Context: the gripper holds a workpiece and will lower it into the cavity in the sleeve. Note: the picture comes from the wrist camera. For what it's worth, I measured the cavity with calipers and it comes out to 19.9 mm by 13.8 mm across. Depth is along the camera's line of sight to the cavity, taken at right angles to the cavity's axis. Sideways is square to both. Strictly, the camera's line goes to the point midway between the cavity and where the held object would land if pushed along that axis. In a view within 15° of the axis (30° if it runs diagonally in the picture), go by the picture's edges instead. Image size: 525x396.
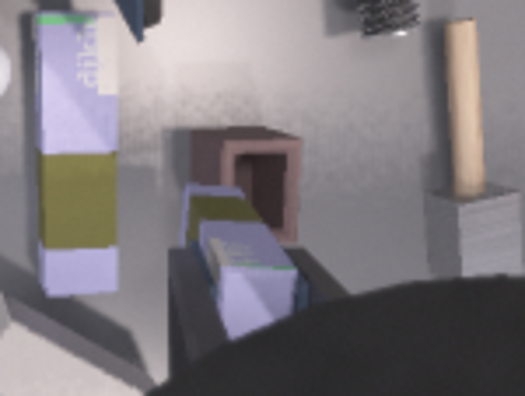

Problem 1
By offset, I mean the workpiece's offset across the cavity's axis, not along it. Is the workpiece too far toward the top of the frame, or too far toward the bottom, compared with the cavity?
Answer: Too far toward the bottom
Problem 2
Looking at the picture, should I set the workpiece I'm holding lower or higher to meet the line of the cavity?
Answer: higher
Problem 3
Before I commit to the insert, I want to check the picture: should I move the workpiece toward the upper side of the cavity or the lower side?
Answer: Move it toward the upper side in the picture.
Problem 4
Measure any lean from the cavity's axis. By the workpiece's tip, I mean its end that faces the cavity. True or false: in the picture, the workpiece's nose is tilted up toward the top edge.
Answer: True
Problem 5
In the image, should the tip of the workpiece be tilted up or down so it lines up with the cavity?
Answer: down
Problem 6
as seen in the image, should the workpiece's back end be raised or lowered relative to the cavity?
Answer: it should be raised.
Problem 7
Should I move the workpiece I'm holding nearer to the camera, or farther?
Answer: I should move it farther.
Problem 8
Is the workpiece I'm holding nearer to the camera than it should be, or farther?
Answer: It's nearer than it should be.
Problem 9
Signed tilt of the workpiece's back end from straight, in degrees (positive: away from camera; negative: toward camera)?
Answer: -9°
